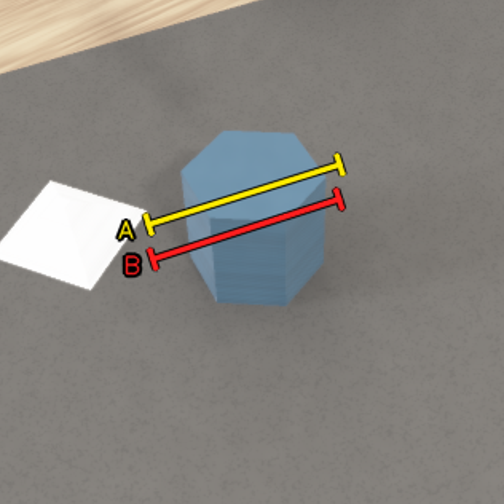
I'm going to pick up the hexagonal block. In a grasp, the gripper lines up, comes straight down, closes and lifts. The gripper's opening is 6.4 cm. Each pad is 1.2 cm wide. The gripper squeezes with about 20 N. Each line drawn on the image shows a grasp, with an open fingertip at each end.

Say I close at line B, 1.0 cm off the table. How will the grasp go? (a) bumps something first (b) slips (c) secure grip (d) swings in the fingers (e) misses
c
